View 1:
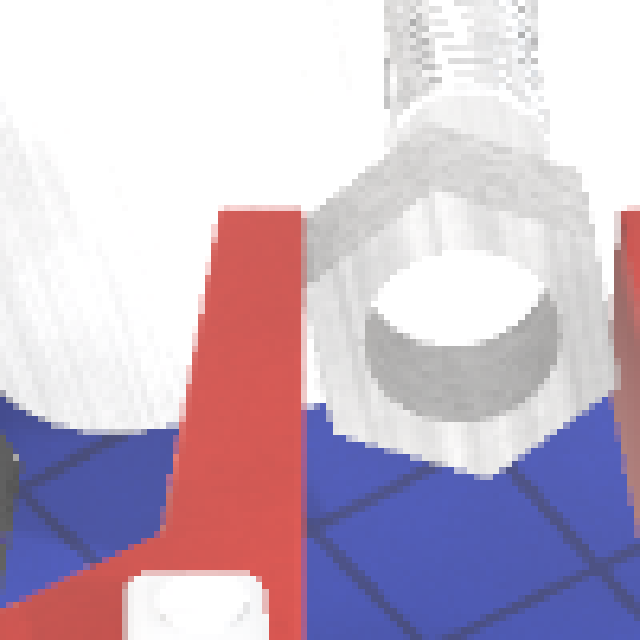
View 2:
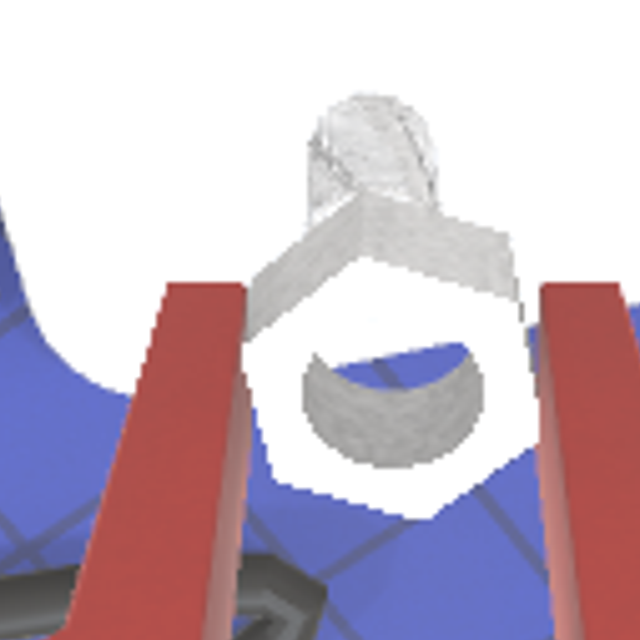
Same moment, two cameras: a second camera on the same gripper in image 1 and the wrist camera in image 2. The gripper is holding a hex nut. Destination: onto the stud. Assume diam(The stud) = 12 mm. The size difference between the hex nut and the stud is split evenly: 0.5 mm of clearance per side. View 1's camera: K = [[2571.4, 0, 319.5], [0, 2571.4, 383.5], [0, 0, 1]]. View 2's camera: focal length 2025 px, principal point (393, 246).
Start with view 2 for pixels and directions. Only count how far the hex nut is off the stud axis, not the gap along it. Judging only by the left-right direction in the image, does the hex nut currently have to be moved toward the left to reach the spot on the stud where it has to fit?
Yes
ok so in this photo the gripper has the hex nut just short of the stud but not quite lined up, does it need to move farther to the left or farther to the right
farther to the left
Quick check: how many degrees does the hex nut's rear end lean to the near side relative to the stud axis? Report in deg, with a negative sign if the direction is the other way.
-8
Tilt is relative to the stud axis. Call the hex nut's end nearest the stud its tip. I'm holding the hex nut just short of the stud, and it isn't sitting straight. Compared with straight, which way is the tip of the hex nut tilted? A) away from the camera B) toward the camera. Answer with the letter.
B
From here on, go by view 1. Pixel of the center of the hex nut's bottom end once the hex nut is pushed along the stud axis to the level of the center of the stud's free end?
(450, 156)
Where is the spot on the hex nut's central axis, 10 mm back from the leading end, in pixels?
(462, 337)
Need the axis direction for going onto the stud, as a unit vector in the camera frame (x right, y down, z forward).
[0.02, -0.64, 0.77]
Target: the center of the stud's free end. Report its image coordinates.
(467, 154)
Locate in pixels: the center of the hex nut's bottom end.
(454, 264)
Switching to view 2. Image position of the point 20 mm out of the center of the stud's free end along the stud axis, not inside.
(378, 359)
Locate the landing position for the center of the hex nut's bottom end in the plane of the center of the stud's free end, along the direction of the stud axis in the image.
(389, 254)
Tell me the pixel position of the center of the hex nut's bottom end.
(393, 317)
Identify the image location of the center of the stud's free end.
(374, 256)
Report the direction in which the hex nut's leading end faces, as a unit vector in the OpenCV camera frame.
[0.00, -0.49, 0.87]
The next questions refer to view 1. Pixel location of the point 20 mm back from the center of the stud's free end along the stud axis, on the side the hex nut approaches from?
(475, 326)
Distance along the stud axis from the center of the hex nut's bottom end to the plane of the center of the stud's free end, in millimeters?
13 mm
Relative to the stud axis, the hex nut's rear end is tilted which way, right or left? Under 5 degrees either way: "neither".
neither
